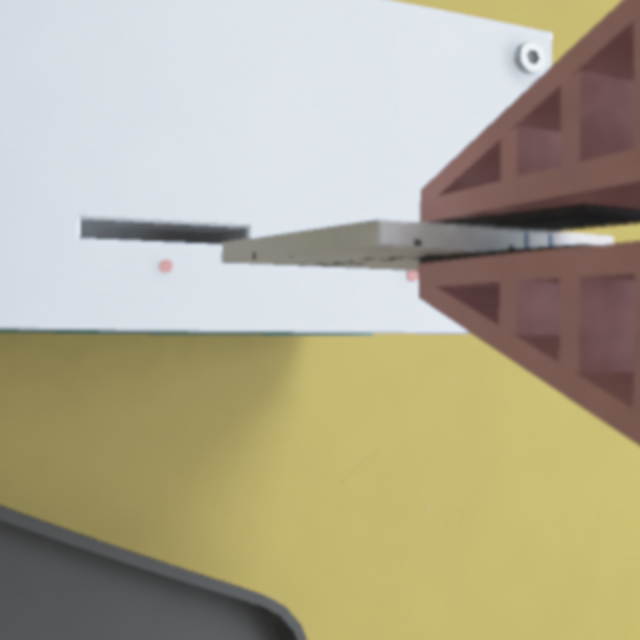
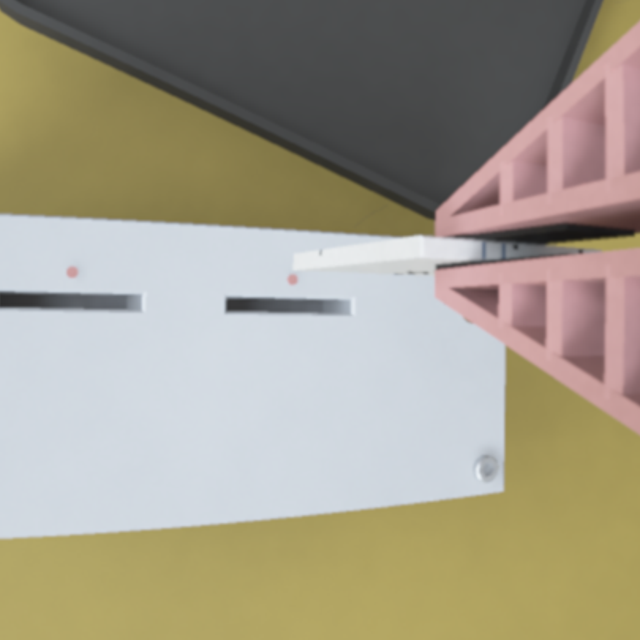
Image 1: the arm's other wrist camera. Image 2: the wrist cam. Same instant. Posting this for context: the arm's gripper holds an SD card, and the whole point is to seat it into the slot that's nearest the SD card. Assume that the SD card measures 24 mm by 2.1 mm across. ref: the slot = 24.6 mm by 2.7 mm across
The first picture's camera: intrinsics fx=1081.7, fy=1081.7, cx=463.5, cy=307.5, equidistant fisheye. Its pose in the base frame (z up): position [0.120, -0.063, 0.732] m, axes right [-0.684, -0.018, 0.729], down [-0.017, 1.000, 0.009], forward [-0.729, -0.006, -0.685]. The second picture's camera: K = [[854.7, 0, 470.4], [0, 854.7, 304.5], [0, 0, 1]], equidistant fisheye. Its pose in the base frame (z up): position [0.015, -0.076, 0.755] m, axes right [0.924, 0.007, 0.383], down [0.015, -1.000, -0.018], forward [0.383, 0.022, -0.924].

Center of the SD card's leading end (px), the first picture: (325,257)
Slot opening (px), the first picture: (166,232)
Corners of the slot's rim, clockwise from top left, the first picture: (80,218), (248,227), (247,246), (80,238)
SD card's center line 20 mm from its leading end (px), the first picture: (426,248)
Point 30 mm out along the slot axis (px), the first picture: (250,217)
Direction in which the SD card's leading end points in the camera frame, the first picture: [-0.57, 0.00, 0.82]
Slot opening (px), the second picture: (291,305)
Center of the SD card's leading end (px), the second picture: (374,266)
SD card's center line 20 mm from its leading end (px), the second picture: (456,258)
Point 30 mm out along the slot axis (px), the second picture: (371,302)
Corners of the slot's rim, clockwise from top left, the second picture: (227,296), (352,299), (352,313), (227,311)
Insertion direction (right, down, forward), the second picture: [-0.58, 0.01, 0.82]
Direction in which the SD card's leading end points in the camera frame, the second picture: [-0.57, 0.00, 0.82]
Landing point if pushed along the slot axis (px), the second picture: (267,278)
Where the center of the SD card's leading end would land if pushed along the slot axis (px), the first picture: (198,268)

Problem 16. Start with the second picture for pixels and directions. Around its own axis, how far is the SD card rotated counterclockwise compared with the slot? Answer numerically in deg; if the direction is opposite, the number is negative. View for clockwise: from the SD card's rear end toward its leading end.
0

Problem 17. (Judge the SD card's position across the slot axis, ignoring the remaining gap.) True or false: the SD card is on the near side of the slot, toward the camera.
True
